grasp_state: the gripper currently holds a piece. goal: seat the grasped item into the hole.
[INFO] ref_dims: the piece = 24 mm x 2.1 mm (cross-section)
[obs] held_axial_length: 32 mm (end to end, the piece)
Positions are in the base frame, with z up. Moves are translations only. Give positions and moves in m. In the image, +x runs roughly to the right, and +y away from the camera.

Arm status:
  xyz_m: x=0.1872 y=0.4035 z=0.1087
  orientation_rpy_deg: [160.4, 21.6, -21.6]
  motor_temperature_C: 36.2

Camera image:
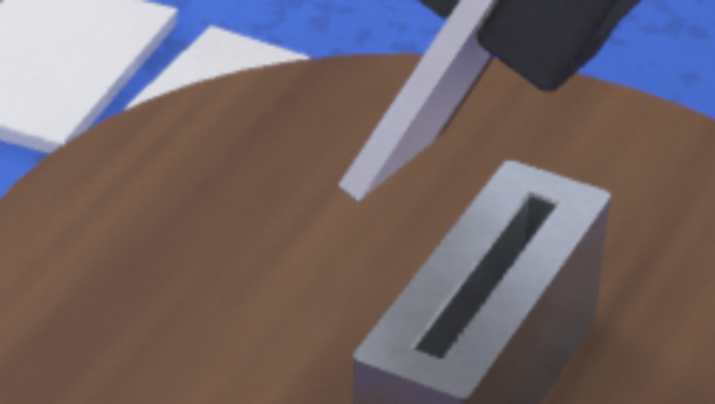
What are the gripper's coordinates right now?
x=0.1872 y=0.4035 z=0.1087
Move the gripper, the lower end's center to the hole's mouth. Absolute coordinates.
x=0.1962 y=0.3977 z=0.1025
